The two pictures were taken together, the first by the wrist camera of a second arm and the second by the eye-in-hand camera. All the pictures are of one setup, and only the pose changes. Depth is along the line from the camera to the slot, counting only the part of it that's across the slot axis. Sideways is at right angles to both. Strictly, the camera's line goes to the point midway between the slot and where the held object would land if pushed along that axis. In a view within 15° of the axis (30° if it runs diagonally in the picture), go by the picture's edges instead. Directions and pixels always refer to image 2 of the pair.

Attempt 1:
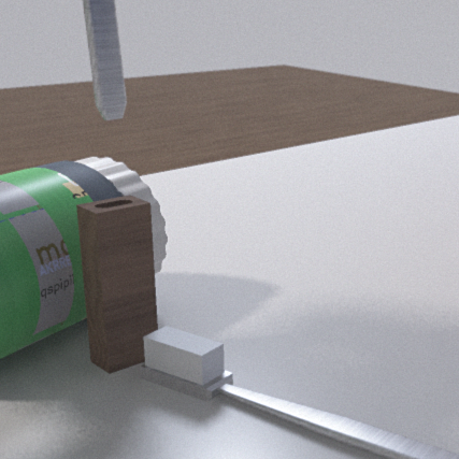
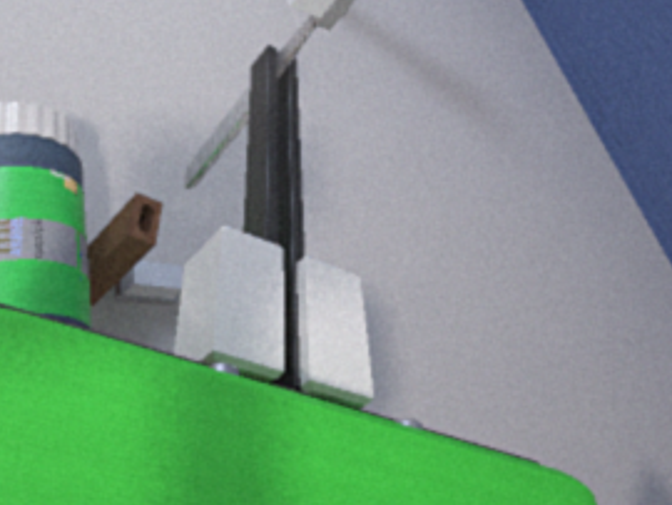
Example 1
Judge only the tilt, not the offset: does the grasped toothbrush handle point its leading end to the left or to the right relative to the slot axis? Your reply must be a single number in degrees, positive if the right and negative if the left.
4
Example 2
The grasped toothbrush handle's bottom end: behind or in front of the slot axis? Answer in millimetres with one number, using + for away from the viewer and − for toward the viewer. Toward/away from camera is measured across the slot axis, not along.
1
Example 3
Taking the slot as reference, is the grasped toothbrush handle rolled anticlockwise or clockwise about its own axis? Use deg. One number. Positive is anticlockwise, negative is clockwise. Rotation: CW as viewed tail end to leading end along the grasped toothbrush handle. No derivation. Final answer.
9
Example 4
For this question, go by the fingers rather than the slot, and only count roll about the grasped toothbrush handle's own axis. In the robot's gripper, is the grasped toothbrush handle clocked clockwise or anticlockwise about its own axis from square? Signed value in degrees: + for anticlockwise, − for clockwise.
9
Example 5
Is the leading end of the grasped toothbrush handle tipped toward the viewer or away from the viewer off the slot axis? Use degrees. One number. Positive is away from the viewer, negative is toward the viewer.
3
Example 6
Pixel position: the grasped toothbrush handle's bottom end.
(187, 181)
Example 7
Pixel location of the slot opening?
(146, 218)
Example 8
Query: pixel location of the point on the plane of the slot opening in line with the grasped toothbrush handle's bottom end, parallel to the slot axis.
(151, 218)

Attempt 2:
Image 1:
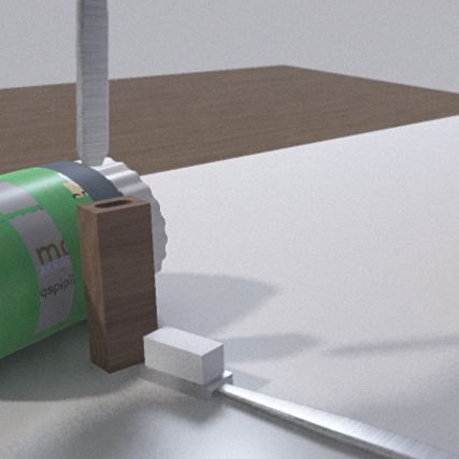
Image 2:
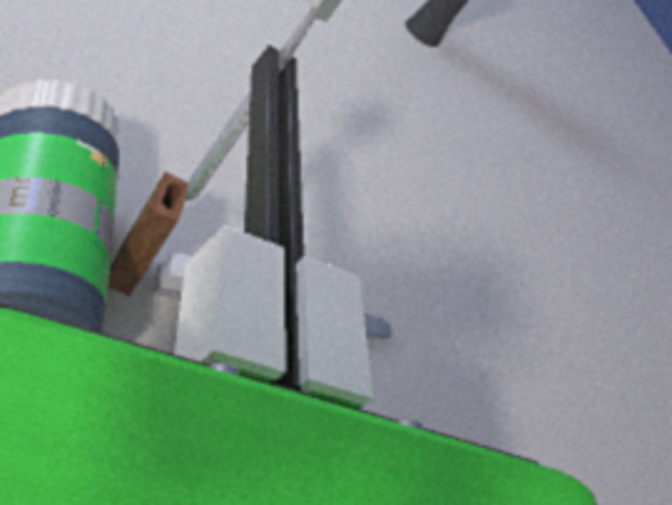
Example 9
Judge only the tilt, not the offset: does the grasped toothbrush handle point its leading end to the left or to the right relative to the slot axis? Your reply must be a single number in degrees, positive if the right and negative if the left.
-1
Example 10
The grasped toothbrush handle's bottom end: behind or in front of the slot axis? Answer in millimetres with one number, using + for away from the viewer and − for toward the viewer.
-6
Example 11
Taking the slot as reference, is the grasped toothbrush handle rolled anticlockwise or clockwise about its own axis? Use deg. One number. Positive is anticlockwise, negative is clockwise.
11
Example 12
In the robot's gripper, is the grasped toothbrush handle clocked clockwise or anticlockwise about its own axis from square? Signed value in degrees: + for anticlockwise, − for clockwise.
0
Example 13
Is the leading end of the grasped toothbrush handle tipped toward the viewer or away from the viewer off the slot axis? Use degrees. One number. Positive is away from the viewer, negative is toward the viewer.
-4
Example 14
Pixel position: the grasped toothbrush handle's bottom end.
(189, 194)
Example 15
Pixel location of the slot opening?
(171, 195)
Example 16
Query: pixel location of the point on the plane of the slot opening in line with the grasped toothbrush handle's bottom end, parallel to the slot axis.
(174, 216)

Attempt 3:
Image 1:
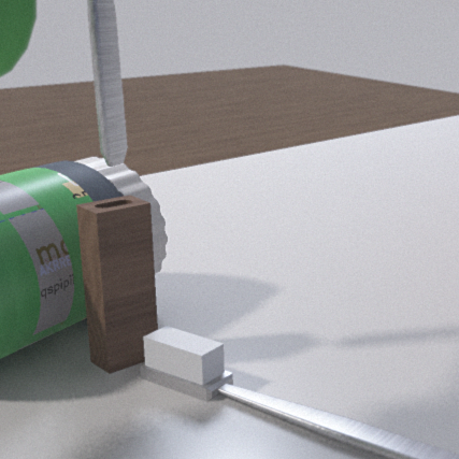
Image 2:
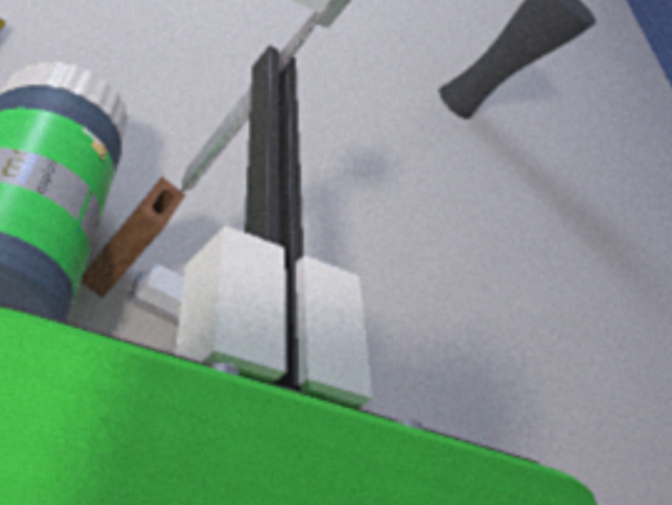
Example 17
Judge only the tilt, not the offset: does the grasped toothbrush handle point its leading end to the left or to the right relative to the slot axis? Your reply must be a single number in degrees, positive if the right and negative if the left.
2
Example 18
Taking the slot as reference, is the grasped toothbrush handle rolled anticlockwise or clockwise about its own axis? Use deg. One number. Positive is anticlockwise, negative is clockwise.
22
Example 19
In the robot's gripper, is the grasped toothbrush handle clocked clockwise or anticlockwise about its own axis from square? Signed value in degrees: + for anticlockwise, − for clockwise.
0
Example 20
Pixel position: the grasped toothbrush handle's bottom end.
(184, 184)
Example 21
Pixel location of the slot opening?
(163, 201)
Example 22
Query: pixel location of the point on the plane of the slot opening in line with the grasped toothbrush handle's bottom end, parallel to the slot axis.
(167, 204)

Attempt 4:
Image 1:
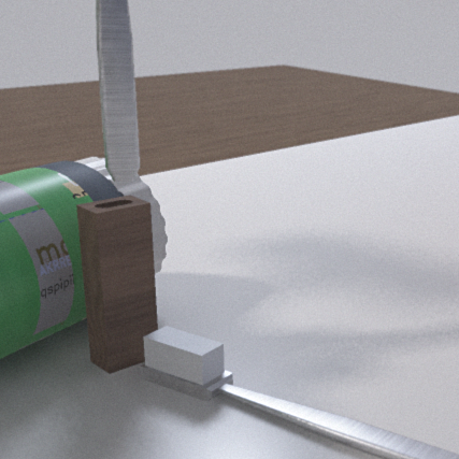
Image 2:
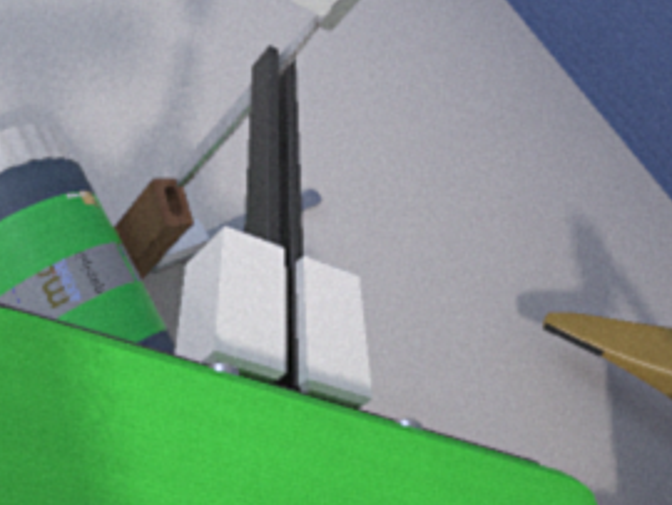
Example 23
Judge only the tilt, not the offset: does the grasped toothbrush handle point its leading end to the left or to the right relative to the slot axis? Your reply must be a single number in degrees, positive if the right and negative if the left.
-1
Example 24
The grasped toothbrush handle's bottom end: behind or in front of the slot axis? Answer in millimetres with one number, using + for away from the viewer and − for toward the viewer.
2
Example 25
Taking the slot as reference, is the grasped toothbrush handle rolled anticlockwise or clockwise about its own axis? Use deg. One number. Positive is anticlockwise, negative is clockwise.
-24
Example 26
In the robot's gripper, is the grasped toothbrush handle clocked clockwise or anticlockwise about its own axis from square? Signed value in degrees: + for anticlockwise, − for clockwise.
0
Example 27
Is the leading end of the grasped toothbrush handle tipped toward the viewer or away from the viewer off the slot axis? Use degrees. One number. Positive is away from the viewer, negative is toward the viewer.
0
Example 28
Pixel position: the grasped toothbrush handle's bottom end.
(179, 180)
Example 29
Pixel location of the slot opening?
(173, 200)
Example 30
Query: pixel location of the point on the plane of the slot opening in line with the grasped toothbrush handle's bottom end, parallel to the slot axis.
(170, 190)
